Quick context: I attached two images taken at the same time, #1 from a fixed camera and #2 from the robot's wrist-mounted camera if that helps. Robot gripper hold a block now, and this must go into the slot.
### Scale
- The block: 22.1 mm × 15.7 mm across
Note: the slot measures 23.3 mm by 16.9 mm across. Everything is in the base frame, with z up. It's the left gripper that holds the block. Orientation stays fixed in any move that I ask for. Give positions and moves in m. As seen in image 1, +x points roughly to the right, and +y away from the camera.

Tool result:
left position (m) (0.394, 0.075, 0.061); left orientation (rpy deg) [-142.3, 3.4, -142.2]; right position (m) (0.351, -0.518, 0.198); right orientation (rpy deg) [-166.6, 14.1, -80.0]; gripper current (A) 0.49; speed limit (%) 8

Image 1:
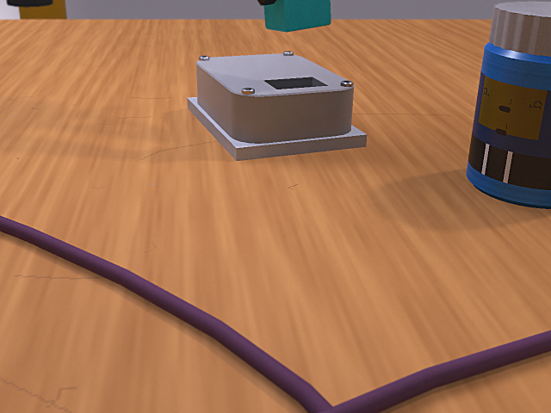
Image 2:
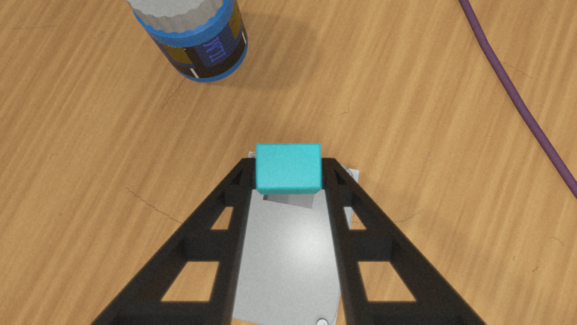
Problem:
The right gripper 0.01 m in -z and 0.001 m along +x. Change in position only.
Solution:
(0.001, 0.000, -0.010)
